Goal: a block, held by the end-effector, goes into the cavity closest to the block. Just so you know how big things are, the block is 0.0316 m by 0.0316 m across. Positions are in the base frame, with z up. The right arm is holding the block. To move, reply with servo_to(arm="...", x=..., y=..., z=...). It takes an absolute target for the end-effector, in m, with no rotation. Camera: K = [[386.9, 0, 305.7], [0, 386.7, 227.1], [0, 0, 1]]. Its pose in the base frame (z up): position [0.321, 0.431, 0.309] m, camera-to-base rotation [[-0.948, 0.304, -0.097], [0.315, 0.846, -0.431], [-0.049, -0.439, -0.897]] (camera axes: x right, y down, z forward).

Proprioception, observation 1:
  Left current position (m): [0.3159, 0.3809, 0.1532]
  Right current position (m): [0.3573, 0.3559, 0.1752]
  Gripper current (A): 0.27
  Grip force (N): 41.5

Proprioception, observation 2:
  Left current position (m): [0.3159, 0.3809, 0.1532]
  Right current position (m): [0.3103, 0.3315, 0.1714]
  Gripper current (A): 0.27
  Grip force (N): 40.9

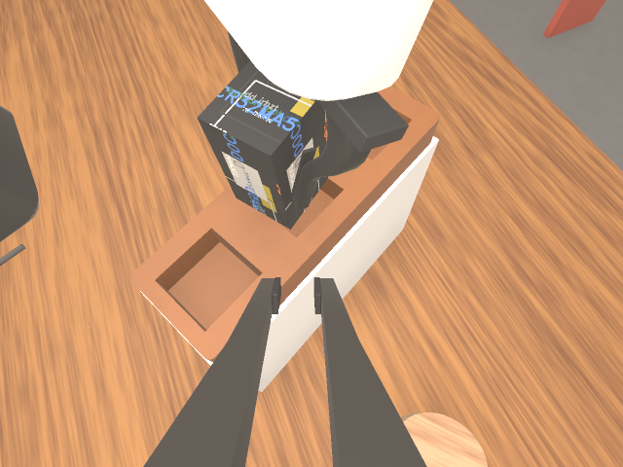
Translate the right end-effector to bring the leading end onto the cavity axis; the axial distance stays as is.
servo_to(arm="right", x=0.3045, y=0.3305, z=0.1714)
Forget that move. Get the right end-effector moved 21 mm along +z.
servo_to(arm="right", x=0.3103, y=0.3315, z=0.1924)
